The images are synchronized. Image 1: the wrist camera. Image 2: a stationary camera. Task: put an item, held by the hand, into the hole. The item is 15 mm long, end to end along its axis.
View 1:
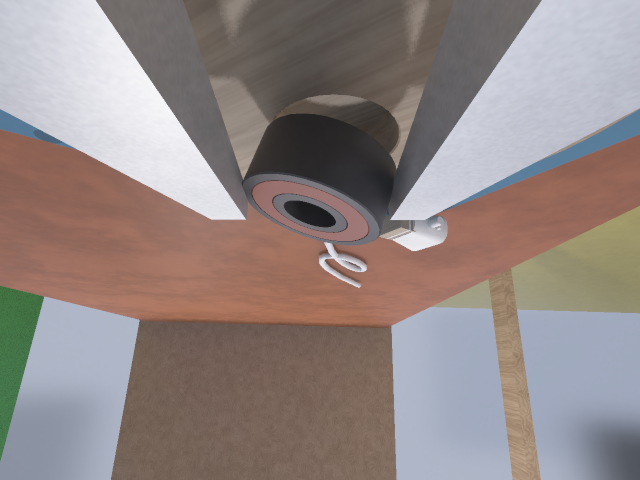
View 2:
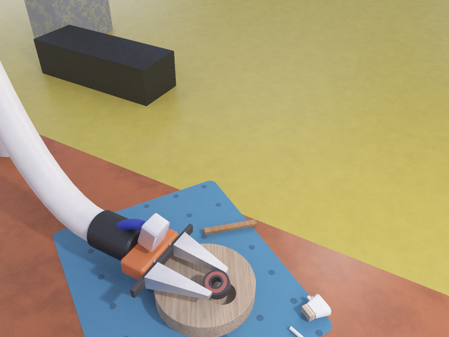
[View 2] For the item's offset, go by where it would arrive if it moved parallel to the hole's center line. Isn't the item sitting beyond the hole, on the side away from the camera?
Yes
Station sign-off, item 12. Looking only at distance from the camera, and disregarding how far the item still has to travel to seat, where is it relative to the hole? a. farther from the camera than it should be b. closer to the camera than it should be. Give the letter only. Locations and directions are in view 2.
a
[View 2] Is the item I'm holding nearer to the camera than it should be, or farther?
It's farther than it should be.
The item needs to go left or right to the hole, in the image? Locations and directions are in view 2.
Right
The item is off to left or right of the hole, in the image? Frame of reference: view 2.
Left
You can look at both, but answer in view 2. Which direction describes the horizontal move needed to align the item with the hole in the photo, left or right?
Right
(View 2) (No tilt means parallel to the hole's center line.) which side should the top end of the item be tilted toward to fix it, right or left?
right
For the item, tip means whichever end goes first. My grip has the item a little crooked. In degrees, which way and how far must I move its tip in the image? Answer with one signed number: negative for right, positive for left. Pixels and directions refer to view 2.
9°
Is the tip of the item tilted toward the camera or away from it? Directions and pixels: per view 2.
away
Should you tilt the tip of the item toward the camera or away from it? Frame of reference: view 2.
toward
